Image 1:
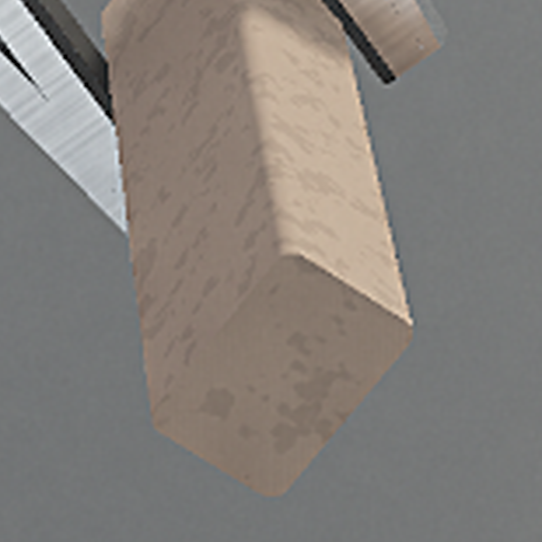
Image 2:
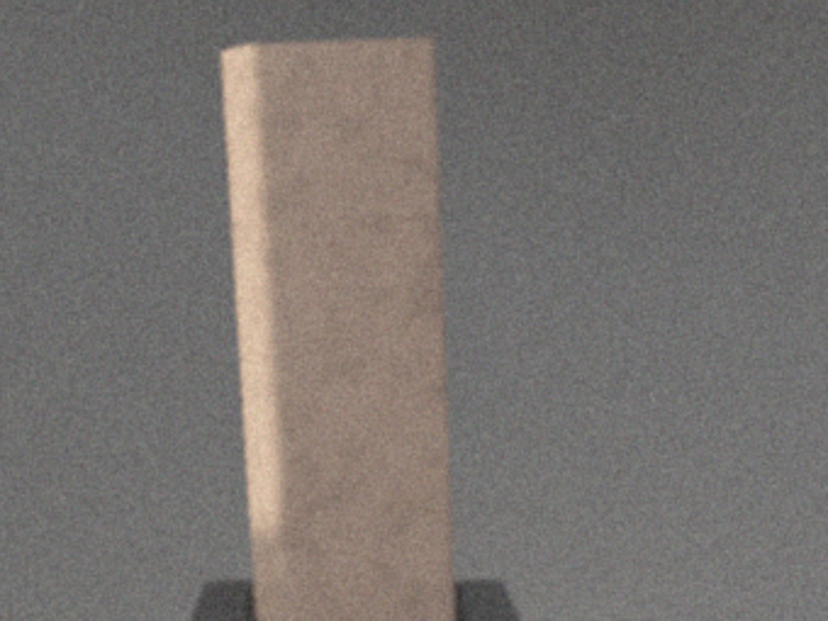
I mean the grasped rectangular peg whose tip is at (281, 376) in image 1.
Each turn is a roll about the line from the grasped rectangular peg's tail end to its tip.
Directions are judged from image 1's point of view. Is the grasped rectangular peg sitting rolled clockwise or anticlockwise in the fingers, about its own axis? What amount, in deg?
Anticlockwise, 16°
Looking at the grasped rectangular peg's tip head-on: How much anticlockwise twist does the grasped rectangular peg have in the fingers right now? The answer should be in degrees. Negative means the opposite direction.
+16
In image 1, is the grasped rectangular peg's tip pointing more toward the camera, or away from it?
Toward
